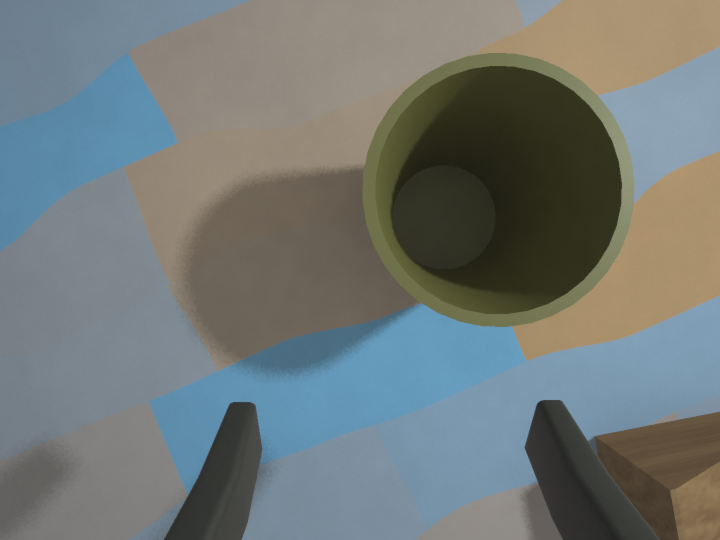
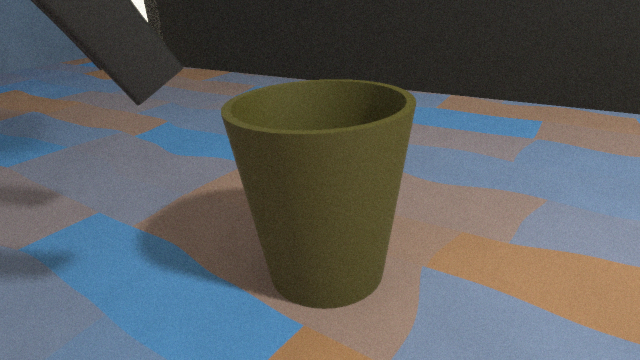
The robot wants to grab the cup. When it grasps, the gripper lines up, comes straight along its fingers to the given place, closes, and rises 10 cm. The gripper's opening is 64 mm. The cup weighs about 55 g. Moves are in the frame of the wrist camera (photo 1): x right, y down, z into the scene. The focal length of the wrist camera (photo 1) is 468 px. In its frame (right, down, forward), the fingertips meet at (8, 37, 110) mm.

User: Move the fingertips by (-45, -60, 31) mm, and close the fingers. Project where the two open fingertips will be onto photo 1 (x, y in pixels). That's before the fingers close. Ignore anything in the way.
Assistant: (131, 193) and (344, 193)

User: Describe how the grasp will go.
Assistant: A finger hits the cup on the way in.

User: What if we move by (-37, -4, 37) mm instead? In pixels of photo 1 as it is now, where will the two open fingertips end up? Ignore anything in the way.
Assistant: (166, 377) and (371, 376)

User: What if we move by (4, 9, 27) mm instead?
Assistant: (291, 429) and (509, 427)

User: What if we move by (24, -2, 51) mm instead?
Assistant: (359, 371) and (545, 370)

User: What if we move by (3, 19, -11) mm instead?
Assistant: (261, 534) and (561, 530)

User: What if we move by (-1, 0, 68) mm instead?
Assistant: (295, 368) and (463, 367)

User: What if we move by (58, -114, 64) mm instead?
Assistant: (451, 61) and (622, 62)

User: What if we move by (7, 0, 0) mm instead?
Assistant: (287, 428) and (558, 426)
